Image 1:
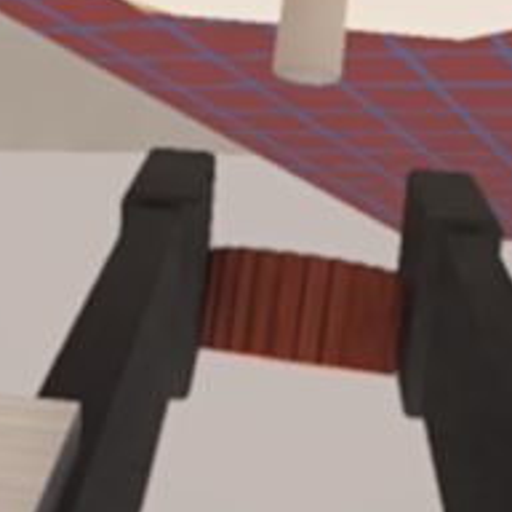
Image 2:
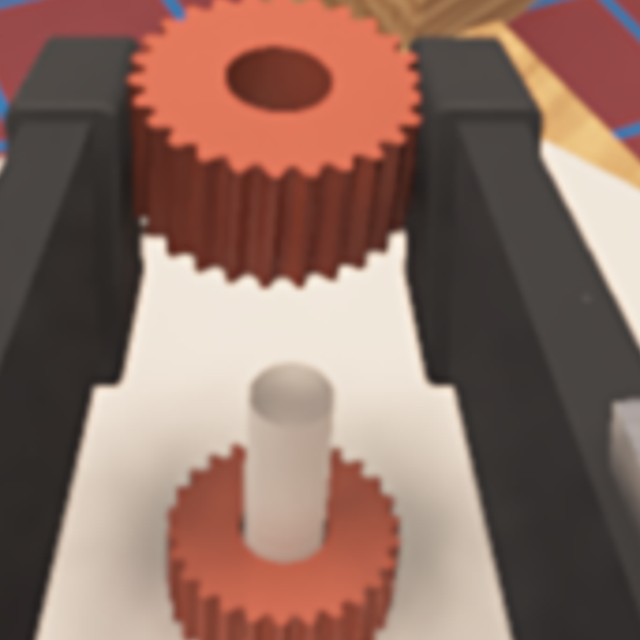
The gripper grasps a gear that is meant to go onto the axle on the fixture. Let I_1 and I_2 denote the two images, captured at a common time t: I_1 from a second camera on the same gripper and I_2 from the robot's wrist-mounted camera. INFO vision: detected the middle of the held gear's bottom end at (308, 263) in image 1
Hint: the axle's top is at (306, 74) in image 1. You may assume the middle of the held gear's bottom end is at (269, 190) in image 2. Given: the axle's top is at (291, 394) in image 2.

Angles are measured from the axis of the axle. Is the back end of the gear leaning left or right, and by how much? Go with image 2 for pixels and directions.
Right, 2°

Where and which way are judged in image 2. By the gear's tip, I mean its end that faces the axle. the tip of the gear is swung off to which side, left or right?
left

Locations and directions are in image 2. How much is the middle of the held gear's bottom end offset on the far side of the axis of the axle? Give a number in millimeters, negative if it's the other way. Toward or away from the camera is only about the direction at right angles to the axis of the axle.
+3.6

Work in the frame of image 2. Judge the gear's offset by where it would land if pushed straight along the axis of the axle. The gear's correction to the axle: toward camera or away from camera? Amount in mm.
Toward camera, 3.6 mm.

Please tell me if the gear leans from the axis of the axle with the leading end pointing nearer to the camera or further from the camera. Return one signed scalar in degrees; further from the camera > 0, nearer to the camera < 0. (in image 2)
-1

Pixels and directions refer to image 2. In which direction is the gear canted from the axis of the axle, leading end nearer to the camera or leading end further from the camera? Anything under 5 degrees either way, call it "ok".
ok

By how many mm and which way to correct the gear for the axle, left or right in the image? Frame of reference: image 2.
2.7 mm right

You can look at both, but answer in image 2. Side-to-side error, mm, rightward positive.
-2.7 mm

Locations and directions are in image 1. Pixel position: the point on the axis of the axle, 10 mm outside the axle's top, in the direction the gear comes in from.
(297, 157)

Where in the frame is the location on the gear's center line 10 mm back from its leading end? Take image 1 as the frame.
(295, 348)

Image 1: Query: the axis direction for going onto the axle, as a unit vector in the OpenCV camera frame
[0.11, -0.97, 0.20]

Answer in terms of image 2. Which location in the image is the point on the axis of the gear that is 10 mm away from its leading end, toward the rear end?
(277, 95)

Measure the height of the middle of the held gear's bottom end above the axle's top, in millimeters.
21.6

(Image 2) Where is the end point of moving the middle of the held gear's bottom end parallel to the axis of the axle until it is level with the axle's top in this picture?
(263, 363)

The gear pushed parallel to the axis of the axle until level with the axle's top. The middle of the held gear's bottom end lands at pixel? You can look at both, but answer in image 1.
(327, 85)

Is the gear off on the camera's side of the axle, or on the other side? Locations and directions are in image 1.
the other side
